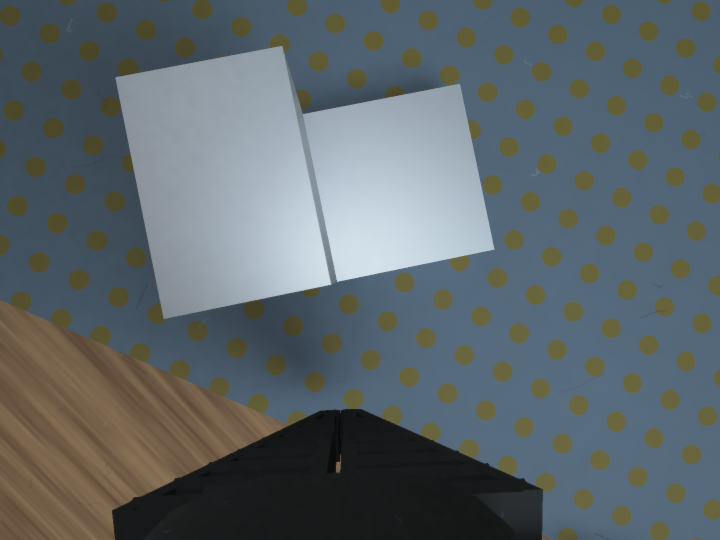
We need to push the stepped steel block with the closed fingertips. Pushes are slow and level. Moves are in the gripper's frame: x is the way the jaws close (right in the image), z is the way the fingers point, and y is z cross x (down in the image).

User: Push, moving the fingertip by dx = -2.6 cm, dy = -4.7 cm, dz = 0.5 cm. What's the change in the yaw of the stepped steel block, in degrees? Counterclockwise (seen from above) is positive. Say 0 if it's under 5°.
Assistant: -12
